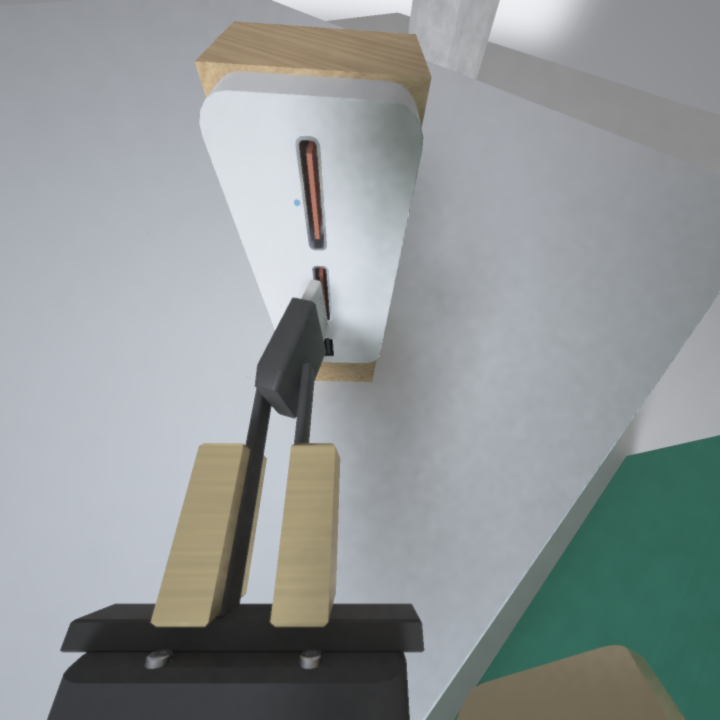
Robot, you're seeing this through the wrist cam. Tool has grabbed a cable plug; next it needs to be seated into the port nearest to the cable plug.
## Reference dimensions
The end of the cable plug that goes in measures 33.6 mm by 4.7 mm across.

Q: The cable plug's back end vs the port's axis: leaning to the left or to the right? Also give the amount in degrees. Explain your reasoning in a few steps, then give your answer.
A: Leading end at (320, 307)
30 mm back along its center line: (295, 363)
If it were straight, that would be at (314, 364)
The difference has a component of 19.3 px to the left
At about 2.55 px/mm, that's 19.3 / 2.55 = 7.6 mm
Its back end leans asin(7.6 / 30) = 15° that way, so its leading end points to the right
=> 15° left
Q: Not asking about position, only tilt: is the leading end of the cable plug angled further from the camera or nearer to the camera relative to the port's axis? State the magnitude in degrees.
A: 4° nearer
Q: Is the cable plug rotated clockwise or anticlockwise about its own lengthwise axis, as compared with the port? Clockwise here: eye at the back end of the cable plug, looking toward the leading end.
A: Anticlockwise
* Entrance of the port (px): (323, 297)
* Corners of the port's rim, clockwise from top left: (314, 267), (326, 267), (330, 320), (320, 320)
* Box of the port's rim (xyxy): [314, 267, 330, 320]
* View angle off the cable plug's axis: 55°
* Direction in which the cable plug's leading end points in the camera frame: [0.27, -0.85, 0.46]
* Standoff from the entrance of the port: 4.5 mm
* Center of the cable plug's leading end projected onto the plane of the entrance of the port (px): (321, 299)
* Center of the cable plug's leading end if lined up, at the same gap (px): (322, 304)
